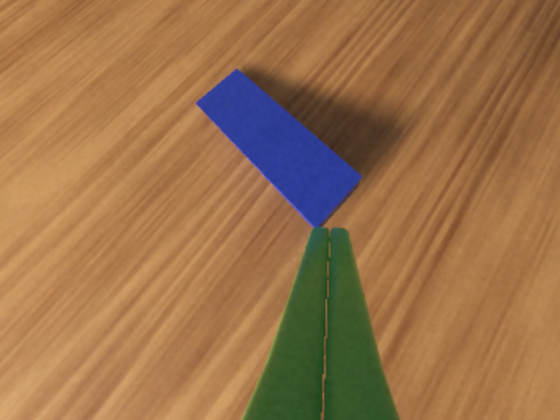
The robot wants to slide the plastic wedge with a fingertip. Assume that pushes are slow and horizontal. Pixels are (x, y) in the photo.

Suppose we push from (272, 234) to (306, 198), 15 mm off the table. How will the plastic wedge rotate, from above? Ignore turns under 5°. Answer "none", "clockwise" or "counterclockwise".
counterclockwise
